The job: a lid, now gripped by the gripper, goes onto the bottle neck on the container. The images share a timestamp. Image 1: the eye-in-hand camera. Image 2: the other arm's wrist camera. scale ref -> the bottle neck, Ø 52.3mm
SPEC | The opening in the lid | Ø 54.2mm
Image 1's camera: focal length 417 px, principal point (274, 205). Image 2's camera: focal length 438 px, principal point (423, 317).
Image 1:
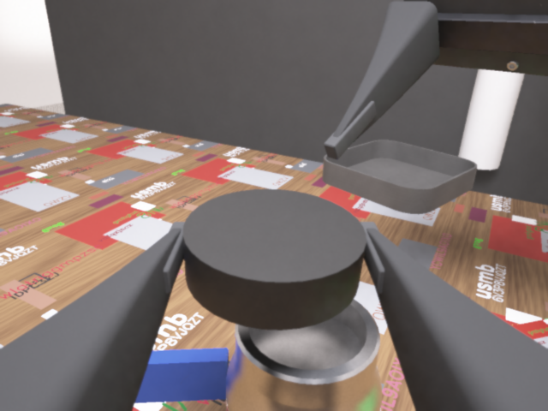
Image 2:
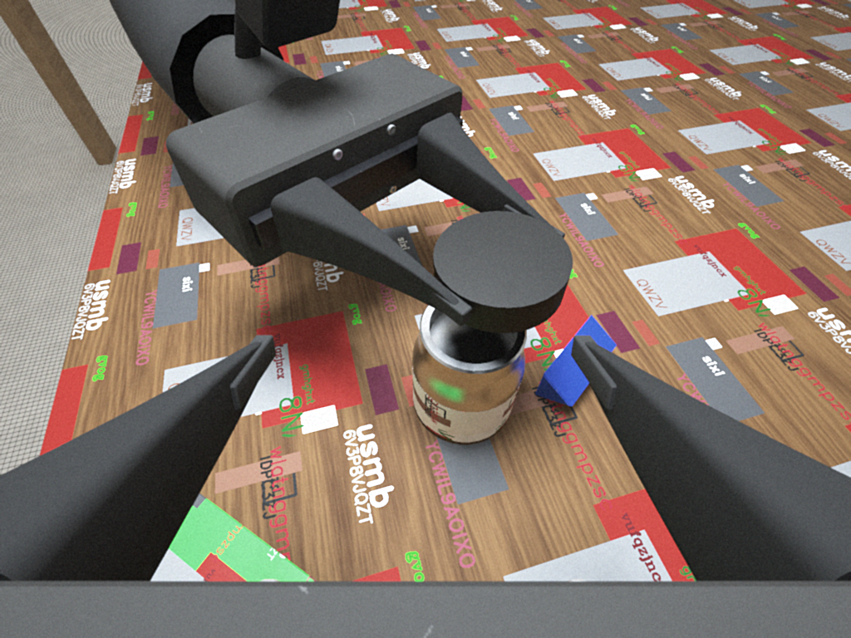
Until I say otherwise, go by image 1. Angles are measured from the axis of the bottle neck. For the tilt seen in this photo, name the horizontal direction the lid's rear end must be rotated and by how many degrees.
Left, 2°

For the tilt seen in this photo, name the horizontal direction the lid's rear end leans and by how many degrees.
Right, 2°

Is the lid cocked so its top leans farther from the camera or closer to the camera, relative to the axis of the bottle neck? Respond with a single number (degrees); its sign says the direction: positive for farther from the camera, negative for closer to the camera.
-2

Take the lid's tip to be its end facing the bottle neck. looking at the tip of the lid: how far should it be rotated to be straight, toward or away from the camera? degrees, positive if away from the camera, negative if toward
-2°
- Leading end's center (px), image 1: (272, 269)
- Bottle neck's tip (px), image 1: (307, 324)
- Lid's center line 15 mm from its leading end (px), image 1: (274, 231)
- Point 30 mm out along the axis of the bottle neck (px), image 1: (312, 253)
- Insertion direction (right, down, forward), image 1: [-0.02, 0.91, 0.42]
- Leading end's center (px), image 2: (498, 281)
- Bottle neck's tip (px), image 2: (473, 326)
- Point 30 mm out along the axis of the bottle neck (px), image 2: (479, 284)
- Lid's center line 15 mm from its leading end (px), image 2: (501, 258)
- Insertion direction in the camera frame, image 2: [0.00, 0.61, 0.79]
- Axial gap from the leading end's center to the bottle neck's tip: 22.6 mm
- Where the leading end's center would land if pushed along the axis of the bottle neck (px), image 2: (492, 312)
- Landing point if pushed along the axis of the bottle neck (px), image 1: (271, 321)
